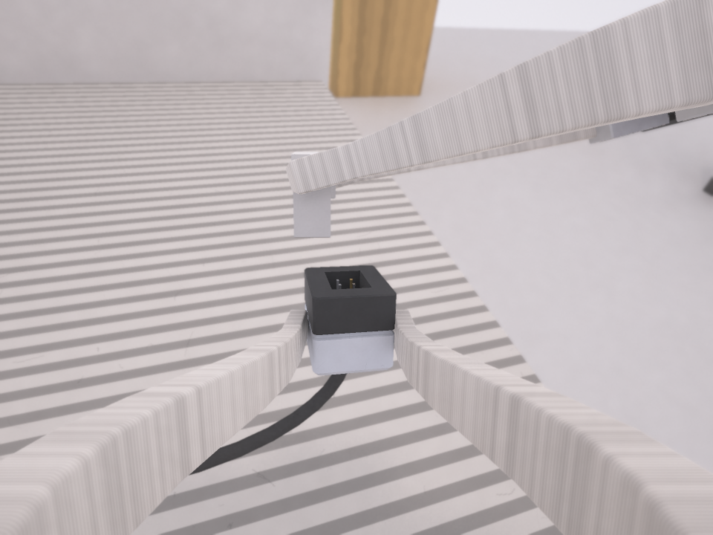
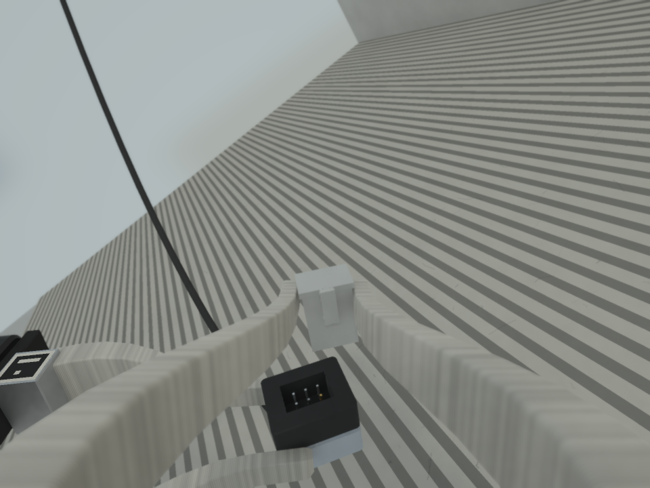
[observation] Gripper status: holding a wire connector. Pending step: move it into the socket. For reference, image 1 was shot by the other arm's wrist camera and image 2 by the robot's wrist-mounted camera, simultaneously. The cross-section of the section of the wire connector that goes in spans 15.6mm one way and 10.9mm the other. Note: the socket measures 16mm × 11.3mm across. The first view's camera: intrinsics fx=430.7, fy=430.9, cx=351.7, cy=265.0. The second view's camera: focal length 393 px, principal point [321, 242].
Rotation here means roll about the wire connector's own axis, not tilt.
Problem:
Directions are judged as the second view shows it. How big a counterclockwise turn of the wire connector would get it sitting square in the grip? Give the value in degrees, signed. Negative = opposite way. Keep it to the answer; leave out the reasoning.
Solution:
-10
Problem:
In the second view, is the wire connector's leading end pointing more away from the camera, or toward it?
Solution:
Away
